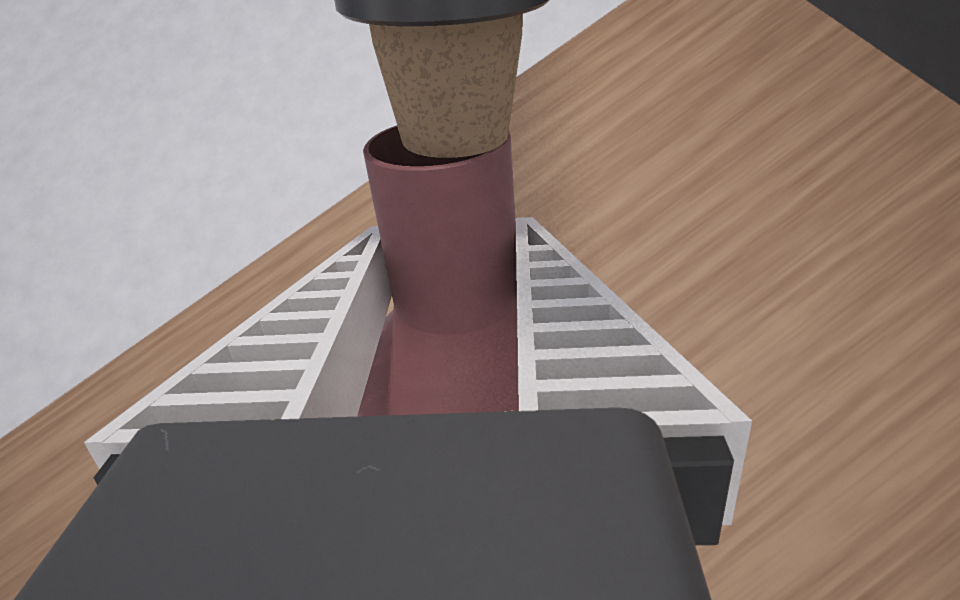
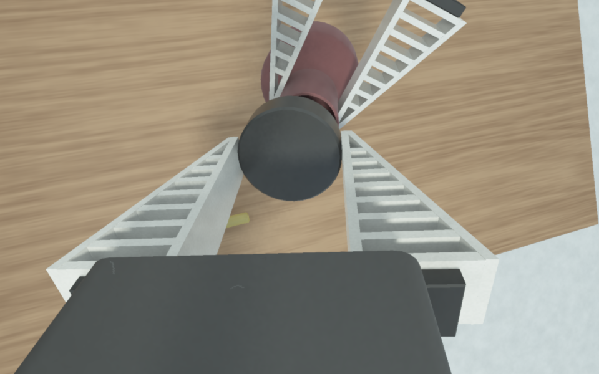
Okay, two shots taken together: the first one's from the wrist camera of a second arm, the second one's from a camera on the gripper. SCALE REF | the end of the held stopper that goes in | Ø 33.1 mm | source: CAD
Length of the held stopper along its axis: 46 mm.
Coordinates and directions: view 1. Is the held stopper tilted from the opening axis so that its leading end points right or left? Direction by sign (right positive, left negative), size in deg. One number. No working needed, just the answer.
-2
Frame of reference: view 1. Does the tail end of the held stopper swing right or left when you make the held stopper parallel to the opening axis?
Left
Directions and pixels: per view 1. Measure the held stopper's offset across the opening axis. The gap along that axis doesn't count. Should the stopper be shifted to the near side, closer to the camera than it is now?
No
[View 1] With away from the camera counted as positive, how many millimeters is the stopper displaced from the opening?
-2 mm
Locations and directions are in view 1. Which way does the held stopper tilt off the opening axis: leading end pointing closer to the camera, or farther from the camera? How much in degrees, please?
Farther, 1°
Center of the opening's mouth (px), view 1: (436, 139)
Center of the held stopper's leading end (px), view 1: (455, 136)
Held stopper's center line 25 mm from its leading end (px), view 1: (446, 26)
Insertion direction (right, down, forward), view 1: [0.08, 0.82, 0.56]
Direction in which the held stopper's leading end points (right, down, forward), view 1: [0.05, 0.81, 0.58]
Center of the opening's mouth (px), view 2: (305, 124)
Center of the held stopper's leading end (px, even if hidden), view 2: (298, 120)
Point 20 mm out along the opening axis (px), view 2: (303, 140)
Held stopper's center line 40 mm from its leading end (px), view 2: (290, 152)
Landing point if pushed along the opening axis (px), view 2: (298, 120)
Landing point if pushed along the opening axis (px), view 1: (455, 139)
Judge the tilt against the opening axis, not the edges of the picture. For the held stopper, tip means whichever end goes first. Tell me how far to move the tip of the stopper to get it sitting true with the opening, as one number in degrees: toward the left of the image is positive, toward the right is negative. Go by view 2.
2°
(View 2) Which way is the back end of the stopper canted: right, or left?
It's canted left.
